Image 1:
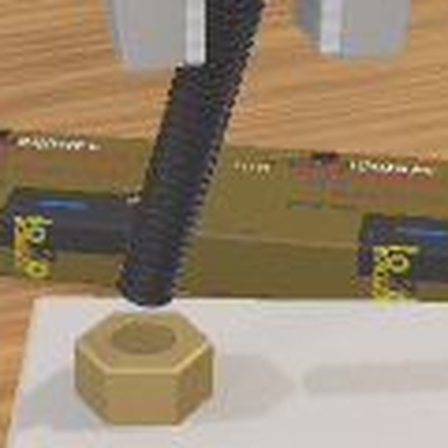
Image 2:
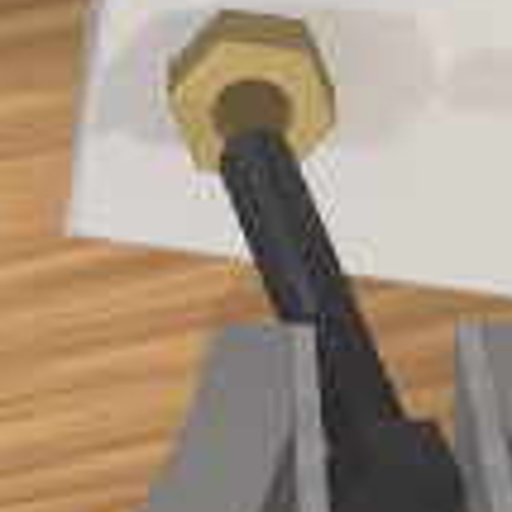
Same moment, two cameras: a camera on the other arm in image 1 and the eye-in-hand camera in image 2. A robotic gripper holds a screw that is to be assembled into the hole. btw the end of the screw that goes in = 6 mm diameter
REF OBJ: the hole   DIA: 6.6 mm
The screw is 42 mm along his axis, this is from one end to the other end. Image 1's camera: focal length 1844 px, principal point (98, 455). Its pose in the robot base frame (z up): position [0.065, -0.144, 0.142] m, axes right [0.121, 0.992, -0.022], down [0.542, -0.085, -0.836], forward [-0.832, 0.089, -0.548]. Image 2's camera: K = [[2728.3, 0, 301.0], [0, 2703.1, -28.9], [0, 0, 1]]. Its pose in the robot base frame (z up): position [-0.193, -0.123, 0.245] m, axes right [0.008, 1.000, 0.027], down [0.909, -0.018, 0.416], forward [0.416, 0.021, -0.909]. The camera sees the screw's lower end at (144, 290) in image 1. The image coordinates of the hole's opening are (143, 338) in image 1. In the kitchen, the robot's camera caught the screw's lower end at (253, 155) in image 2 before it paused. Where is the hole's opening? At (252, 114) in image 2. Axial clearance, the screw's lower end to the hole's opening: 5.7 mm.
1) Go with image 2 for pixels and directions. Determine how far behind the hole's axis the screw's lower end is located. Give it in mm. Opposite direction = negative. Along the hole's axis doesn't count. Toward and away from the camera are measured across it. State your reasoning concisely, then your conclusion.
Image 2: leading end at (253, 155), hole at (252, 114)
Image 1: leading end at (144, 290), hole at (143, 338)
Let g be the gap along the axis, d the offset away from image 2's camera, and s the offset to the right in image 2
s ≈ 0.0 mm
In image 2 it looks 3.2 mm out along the axis: 0.46 g + 0.89 d = 3.2
In image 1 it looks 4.6 mm out along the axis: 0.87 g - 0.49 d + 0.07 s = 4.6
Solving: g = 5.7 mm, d = 0.7 mm
Final answer: 0.7

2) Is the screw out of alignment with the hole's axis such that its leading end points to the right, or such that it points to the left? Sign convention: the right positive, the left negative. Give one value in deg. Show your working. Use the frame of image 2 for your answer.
Leading end at (253, 155)
30 mm back along its center line: (356, 408)
If it were straight, that would be at (257, 363)
The difference has a component of 98.7 px to the right
At about 14.56 px/mm, that's 98.7 / 14.56 = 6.8 mm
Its tail end leans asin(6.8 / 30) = 13° that way, so its leading end points to the left
Final answer: -13

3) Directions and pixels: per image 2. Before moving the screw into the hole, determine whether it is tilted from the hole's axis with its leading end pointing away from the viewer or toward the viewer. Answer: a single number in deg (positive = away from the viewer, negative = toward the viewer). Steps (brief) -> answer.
Leading end at (253, 155)
30 mm back along its center line: (356, 408)
If it were straight, that would be at (257, 363)
The difference has a component of 55.8 px away from the viewer
At about 12.2 px/mm, that's 55.8 / 12.2 = 4.6 mm
Its tail end leans asin(4.6 / 30) = 9° that way, so its leading end points toward the viewer
Final answer: -9
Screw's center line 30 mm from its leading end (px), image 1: (226, 12)
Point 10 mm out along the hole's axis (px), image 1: (142, 247)
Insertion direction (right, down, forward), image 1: [0.02, 0.84, 0.55]
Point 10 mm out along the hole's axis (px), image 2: (253, 174)
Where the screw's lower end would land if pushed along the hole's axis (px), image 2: (252, 121)
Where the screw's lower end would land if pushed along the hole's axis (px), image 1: (144, 342)

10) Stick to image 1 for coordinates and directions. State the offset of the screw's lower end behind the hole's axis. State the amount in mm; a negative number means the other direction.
-0.7

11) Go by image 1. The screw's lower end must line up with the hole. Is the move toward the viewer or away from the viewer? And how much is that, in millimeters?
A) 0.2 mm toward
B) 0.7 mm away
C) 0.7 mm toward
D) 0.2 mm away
B
